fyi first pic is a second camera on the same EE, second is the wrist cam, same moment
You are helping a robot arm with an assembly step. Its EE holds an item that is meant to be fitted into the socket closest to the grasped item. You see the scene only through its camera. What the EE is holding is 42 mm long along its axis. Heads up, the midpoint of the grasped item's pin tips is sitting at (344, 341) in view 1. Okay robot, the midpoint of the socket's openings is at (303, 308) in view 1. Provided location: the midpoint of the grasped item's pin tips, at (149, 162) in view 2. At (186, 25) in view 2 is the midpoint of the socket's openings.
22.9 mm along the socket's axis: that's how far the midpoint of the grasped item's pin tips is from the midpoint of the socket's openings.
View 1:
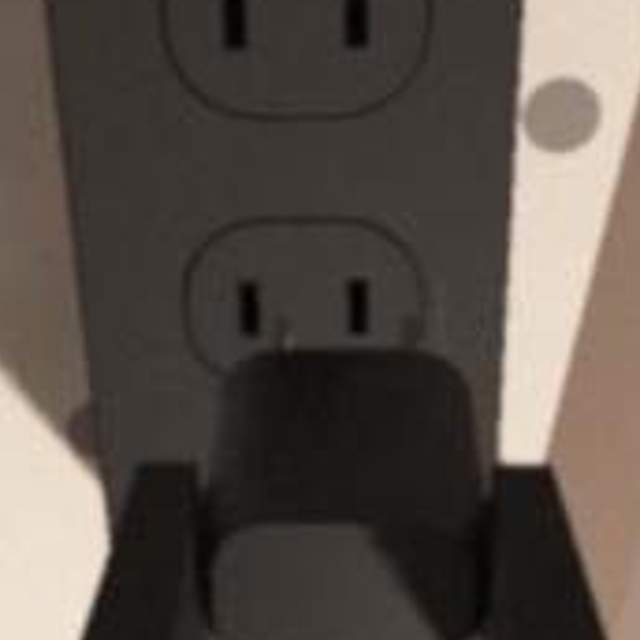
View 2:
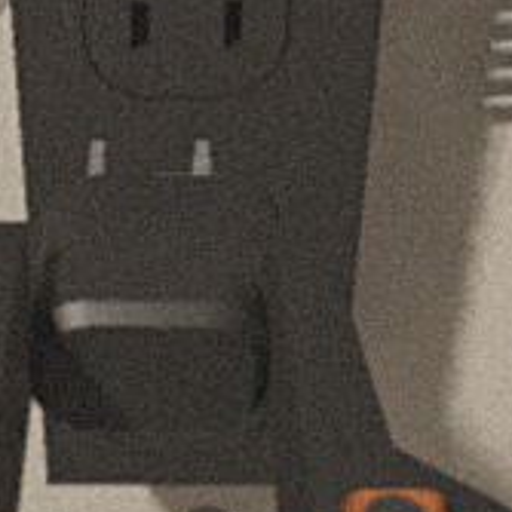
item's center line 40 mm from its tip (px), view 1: (343, 581)
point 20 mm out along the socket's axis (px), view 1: (298, 394)
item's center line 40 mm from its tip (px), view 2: (148, 369)
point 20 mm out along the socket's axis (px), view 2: (189, 94)
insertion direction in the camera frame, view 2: [0.02, -0.56, 0.83]
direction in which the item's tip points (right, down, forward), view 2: [0.02, -0.56, 0.83]
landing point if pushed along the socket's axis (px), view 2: (150, 78)
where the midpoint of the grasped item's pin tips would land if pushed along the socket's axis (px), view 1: (345, 245)
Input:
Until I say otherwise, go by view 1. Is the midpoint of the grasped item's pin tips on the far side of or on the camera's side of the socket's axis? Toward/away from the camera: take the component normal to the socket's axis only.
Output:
camera's side
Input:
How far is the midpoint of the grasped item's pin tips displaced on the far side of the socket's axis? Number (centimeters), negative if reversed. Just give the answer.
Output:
-0.81
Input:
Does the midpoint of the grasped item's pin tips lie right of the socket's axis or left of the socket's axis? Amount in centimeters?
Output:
right, 0.46 cm
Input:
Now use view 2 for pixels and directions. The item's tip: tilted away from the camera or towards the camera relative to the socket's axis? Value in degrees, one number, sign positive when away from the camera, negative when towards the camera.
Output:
0
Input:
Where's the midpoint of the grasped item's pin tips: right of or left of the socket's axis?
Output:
left
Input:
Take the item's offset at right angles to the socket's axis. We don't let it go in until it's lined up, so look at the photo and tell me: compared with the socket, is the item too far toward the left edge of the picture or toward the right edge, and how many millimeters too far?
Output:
Toward the left edge, 5.1 mm
